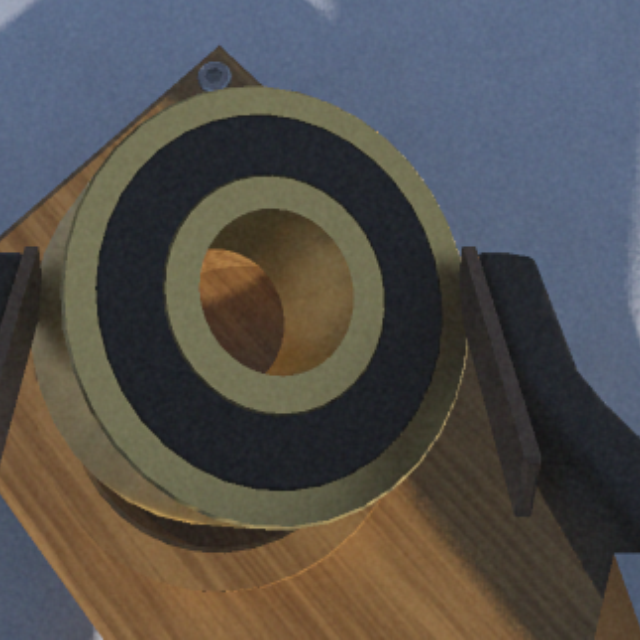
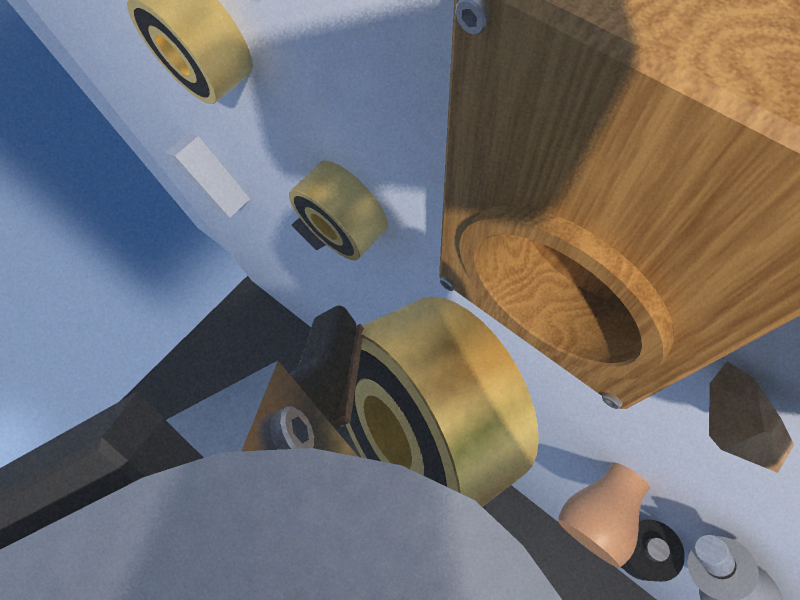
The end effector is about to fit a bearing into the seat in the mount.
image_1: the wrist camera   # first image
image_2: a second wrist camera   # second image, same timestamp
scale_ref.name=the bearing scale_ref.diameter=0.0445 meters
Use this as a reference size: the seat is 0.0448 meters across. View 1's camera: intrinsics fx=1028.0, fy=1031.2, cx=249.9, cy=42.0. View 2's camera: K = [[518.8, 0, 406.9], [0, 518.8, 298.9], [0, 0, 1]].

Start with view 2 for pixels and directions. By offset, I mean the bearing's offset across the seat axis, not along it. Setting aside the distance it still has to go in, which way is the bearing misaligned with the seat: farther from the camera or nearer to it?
Nearer

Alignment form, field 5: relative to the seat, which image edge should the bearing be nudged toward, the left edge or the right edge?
Right edge

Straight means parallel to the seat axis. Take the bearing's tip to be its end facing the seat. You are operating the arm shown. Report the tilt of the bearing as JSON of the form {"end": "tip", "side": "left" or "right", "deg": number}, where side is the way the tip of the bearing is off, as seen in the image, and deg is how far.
{"end": "tip", "side": "right", "deg": 18}

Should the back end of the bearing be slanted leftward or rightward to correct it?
It should be slanted rightward.

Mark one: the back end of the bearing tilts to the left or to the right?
left

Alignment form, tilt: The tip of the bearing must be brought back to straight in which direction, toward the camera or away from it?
The tip must be brought back 20° toward the camera.
